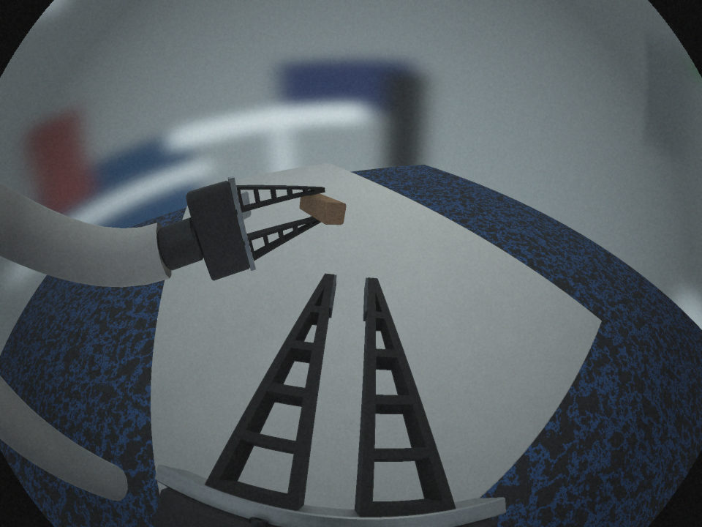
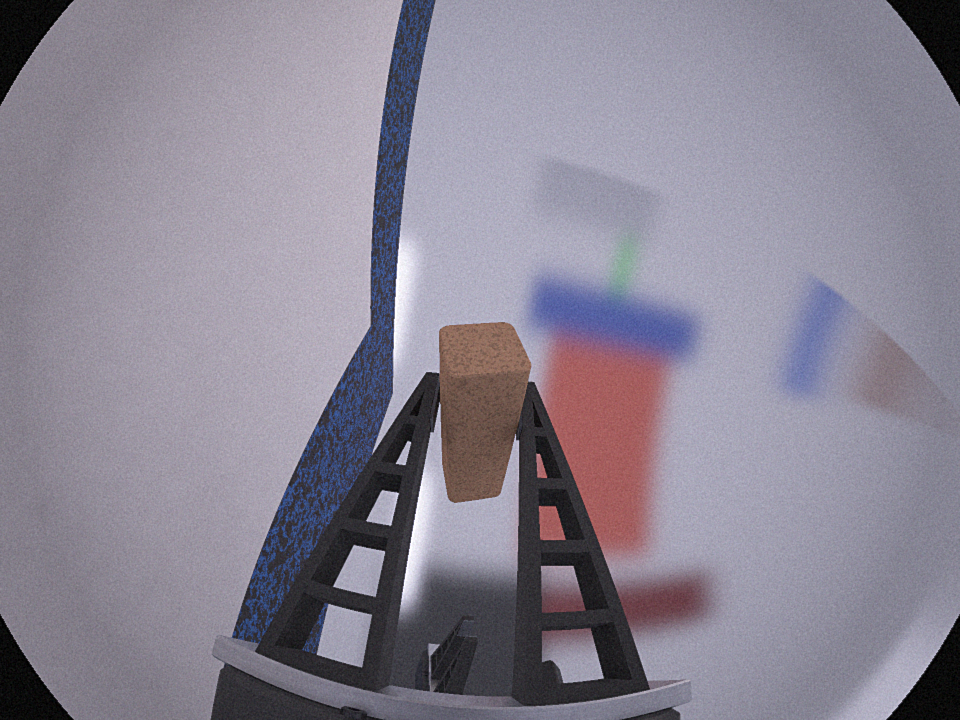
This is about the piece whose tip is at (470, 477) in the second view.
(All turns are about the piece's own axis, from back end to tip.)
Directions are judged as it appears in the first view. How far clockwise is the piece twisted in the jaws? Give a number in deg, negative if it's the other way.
+15

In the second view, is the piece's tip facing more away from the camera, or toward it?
away

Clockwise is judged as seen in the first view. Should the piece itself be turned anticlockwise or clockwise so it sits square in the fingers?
anticlockwise

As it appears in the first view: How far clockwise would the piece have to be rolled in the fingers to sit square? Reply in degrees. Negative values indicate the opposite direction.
-15
